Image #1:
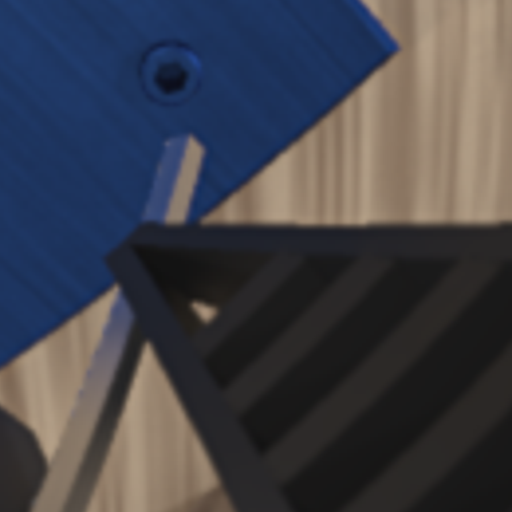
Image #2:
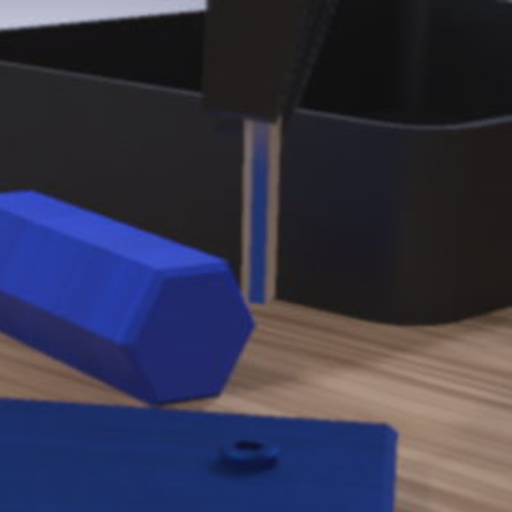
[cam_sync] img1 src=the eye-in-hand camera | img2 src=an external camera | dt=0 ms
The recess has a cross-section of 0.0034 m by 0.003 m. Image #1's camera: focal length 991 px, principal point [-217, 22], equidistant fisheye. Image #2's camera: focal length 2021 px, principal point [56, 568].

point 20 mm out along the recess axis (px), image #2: [260, 246]
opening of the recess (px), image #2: [249, 445]
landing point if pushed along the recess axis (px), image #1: [171, 78]
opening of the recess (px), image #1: [171, 77]
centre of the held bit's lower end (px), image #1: [184, 149]
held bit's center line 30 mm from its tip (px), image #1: [74, 471]
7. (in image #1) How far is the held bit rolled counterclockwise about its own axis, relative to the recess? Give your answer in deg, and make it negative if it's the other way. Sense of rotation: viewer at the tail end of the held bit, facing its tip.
0.0
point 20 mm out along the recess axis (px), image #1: [188, 178]
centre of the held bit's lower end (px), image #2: [258, 297]
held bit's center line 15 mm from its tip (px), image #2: [261, 158]
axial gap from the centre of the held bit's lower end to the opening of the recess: 15.0 mm
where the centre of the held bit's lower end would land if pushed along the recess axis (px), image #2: [249, 446]
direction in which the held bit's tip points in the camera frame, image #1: [0.48, -0.50, 0.72]
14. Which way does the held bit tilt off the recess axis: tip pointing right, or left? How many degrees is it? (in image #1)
right, 16.0°
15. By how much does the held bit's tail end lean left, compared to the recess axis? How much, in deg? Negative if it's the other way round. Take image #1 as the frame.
16.0
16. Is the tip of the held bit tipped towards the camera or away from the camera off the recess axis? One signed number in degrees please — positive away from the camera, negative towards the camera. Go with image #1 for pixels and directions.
-9.9
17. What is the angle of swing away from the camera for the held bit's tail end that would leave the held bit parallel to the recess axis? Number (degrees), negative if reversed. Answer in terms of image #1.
-9.9
